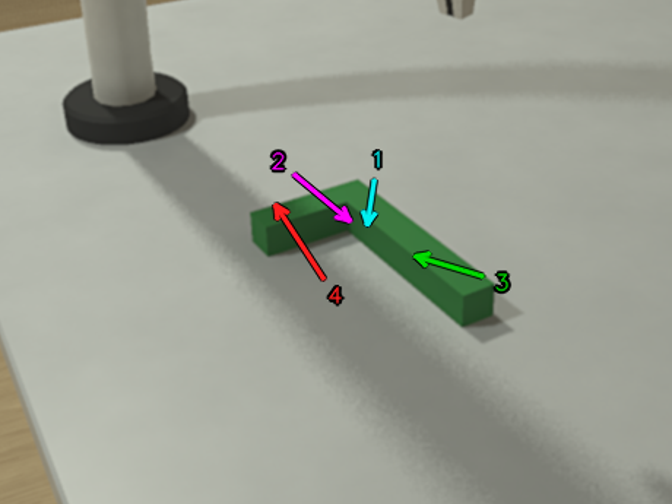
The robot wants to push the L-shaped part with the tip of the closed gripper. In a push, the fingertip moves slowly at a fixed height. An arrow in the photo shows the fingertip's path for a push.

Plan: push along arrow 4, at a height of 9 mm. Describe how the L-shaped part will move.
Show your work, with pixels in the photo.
The push goes from (323, 278) to (275, 205).
In the photo, it goes mostly up.
The center of mass is at (374, 239).
The push's line passes left of the center of mass.
Pushing up, left of the center of mass, turns it clockwise.
Answer: It slides, and turns clockwise by about 25° (seen from above).
